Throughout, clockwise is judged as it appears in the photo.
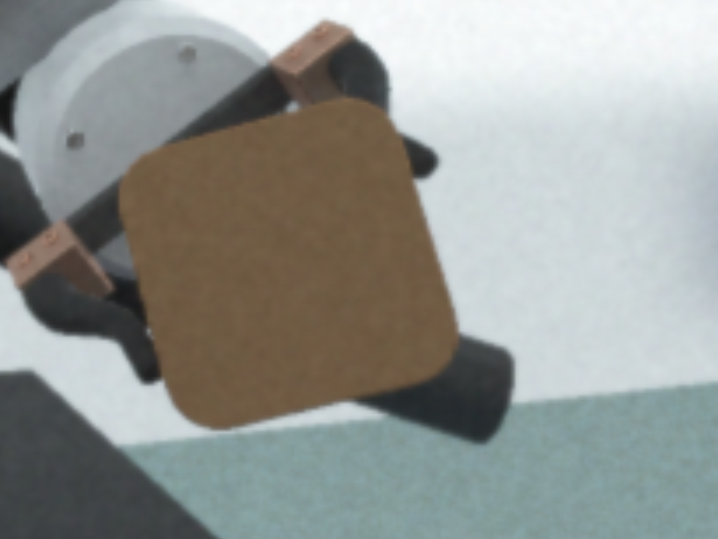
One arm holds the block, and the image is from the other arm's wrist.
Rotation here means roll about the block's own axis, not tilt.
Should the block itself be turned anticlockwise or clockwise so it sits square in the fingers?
Anticlockwise

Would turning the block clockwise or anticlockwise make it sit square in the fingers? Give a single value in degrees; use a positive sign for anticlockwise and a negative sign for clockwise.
23
